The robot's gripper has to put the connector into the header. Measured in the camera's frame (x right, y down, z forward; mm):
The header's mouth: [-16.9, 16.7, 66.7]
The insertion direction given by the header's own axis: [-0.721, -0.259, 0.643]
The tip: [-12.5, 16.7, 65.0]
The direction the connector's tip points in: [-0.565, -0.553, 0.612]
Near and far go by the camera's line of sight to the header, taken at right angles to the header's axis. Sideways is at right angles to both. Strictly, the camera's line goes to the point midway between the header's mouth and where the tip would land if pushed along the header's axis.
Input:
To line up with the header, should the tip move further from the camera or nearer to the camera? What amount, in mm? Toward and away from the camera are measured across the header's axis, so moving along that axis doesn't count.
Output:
nearer, 0.6 mm
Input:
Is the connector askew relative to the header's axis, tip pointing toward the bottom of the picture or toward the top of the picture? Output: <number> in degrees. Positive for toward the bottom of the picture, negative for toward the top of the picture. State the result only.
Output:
-18
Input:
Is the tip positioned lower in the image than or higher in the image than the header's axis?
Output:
higher
